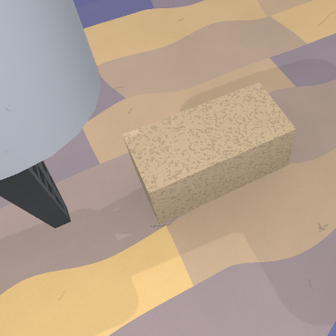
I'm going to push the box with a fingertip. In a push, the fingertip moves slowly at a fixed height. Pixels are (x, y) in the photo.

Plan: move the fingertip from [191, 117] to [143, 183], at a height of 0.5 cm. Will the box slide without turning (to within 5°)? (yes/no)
no
